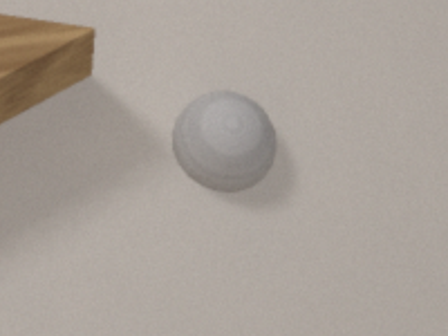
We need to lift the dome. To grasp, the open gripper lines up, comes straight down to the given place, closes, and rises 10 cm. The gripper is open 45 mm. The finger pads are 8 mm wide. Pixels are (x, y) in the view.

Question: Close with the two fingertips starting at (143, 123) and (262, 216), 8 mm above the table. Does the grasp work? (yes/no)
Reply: no
